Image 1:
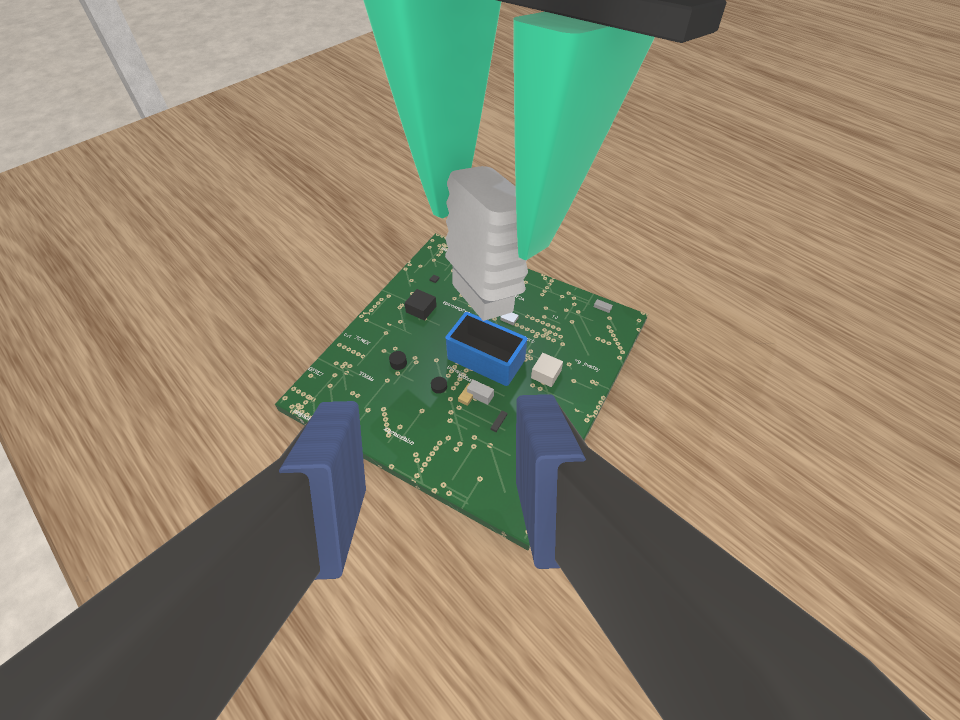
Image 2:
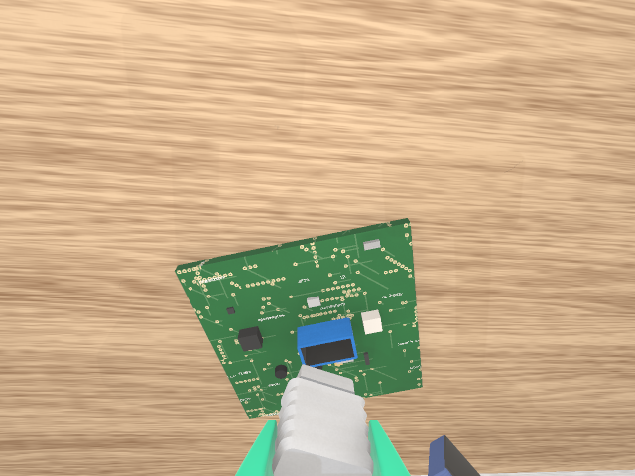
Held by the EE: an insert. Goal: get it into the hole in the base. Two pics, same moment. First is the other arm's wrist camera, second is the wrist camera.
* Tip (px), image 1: (481, 298)
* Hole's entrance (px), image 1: (486, 337)
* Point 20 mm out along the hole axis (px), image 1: (486, 301)
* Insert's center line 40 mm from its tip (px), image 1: (490, 193)
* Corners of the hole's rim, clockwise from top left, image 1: (467, 314), (523, 338), (507, 362), (449, 337)
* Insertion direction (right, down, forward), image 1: [0.01, 0.60, 0.80]
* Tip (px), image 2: (322, 381)
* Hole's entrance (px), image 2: (327, 352)
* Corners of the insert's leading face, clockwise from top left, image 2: (302, 364), (351, 379), (341, 398), (294, 384)
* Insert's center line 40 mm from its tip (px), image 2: (322, 470)
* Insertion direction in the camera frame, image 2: [-0.07, -0.48, 0.87]
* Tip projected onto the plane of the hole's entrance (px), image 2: (320, 350)
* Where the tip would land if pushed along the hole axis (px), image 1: (481, 330)
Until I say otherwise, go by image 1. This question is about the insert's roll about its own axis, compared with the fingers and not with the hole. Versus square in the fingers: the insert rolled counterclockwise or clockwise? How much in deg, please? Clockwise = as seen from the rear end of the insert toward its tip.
Clockwise, 20°
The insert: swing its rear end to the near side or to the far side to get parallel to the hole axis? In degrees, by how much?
Near side, 10°
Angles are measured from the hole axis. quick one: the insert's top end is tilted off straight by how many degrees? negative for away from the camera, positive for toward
-10°
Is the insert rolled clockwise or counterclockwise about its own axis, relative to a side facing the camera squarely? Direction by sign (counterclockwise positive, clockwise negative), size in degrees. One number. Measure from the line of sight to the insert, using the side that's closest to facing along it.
32
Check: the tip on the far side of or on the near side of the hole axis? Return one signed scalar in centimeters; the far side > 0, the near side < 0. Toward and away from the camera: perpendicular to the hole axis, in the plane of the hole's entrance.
0.36
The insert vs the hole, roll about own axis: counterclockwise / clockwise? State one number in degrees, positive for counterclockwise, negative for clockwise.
-32
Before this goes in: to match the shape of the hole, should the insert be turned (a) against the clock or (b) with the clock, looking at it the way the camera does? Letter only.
a
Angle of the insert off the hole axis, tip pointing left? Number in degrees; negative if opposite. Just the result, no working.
4
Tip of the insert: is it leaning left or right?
Left.
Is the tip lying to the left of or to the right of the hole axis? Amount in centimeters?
Left, 0.17 cm
